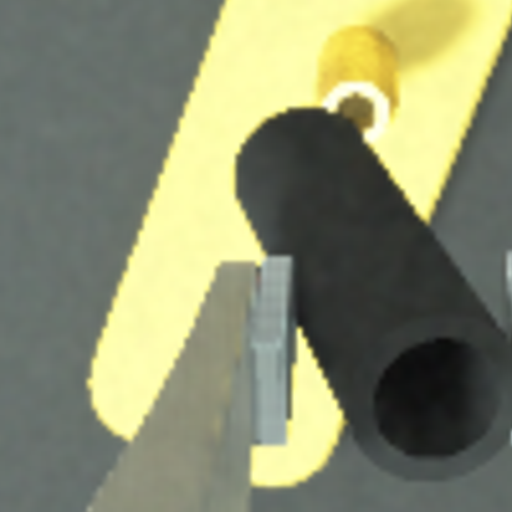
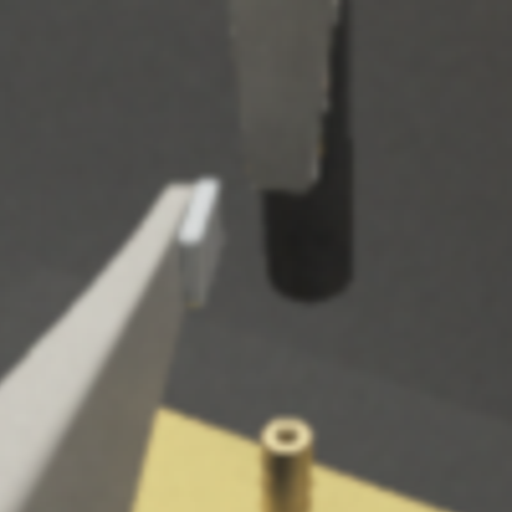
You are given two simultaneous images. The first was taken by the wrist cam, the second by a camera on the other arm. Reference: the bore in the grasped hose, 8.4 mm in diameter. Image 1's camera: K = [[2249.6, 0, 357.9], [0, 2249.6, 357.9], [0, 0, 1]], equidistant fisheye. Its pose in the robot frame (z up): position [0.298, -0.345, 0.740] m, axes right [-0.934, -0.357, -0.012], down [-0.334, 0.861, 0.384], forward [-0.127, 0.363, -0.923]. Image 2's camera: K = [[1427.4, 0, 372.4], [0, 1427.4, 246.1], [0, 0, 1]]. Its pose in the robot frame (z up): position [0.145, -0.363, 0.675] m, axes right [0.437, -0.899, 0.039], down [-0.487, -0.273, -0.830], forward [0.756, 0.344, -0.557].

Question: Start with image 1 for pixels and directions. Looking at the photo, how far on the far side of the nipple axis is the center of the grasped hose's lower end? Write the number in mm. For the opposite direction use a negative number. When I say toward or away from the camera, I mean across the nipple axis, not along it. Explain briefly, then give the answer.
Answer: Image 1: leading end at [302, 173], nipple at [355, 113]
Image 2: leading end at [310, 271], nipple at [286, 435]
Let g be the gap along the axis, d the offset away from image 1's camera, and s the offset to the right in image 1
s ≈ -4.2 mm
In image 1 it looks 5.1 mm out along the axis: 0.28 g + 0.96 d + 0.03 s = 5.1
In image 2 it looks 21.8 mm out along the axis: 0.75 g + 0.14 d - 0.65 s = 21.8
Solving: g = 25.8 mm, d = -2.1 mm
Answer: -2.1

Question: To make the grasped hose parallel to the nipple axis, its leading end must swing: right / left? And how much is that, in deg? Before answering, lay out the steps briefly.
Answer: Leading end at [302, 173]
30 mm back along its center line: [385, 311]
If it were straight, that would be at [287, 307]
The difference has a component of 98.3 px right
At about 14.46 px/mm, that's 98.3 / 14.46 = 6.8 mm
Its back end leans asin(6.8 / 30) = 13° that way, so its leading end points left
Answer: 13° right

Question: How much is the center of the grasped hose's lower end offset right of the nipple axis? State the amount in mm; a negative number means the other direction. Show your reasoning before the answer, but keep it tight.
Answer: Leading end at [302, 173], nipple at [355, 113]
Gap along the axis ≈ 25.9 mm
Pushed straight on, it lands at [312, 87]
Its miss has a component of 45.1 px left
Scale that way ≈ 10.81 px/mm
Offset = 45.1 / 10.81 = 4.2 mm
Answer: -4.2

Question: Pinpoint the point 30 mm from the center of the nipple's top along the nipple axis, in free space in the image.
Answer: [350, 219]

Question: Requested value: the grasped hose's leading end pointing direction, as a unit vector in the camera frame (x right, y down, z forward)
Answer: [-0.21, -0.39, 0.89]

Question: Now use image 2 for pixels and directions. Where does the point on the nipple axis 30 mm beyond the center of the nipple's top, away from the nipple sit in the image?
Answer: [288, 261]

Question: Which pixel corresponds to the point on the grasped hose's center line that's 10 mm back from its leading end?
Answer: [307, 219]

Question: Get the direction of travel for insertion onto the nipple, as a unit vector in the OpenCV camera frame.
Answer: [-0.04, 0.83, 0.56]

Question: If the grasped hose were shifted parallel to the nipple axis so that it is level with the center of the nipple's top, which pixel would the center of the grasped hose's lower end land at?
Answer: [307, 419]
